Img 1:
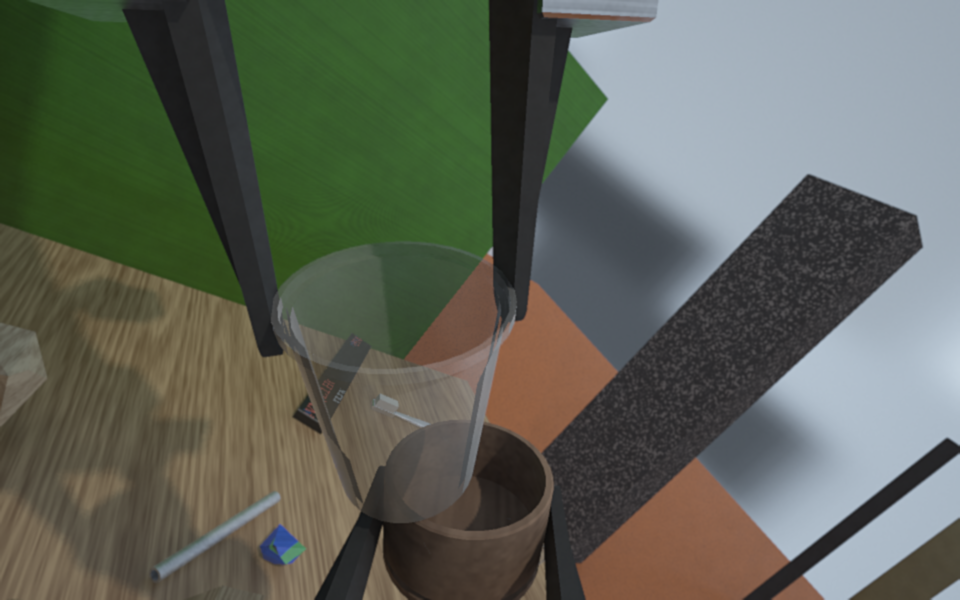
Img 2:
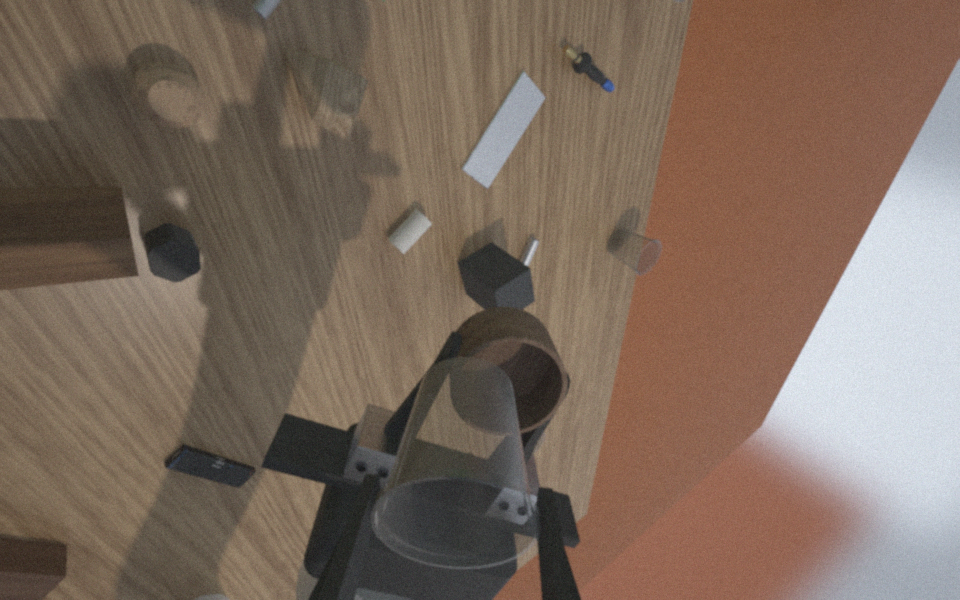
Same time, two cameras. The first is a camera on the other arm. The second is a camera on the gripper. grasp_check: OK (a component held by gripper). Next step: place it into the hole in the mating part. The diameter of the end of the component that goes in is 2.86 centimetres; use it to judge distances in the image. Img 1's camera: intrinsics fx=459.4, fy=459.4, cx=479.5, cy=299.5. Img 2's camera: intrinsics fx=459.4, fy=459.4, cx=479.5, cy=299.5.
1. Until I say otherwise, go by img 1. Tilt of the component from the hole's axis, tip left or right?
Right
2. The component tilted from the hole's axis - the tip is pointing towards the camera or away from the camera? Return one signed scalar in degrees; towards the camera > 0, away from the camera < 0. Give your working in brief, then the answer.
If it were straight, the component would be seen about 50° from end-on
It's seen about 38° from end-on
Its back end leans 50 - 38 = 12° towards the camera, so its tip points away from the camera
So: -12
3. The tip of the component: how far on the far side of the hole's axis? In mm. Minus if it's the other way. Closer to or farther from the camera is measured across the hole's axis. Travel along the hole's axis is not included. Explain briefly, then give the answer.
Img 1: tip at (408, 460), hole at (469, 468)
Img 2: tip at (466, 391), hole at (509, 389)
Let g be the gap along the axis, d the offset away from img 1's camera, and s the offset to the right in img 1
s ≈ -13.8 mm
In img 1 it looks 0.2 mm out along the axis: 0.76 g + 0.65 d + 0.05 s = 0.2
In img 2 it looks -2.4 mm out along the axis: 0.59 g - 0.68 d + 0.44 s = -2.4
Solving: g = 3.3 mm, d = -2.5 mm
So: -2.5
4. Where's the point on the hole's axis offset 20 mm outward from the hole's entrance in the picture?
(477, 392)
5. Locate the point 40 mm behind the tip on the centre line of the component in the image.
(399, 309)
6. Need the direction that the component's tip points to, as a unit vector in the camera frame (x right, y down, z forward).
[-0.05, 0.84, 0.54]
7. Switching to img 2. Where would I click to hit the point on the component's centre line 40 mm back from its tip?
(456, 514)
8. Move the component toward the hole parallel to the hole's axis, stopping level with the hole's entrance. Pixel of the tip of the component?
(466, 385)
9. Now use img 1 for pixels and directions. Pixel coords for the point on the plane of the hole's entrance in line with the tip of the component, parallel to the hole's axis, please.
(407, 473)
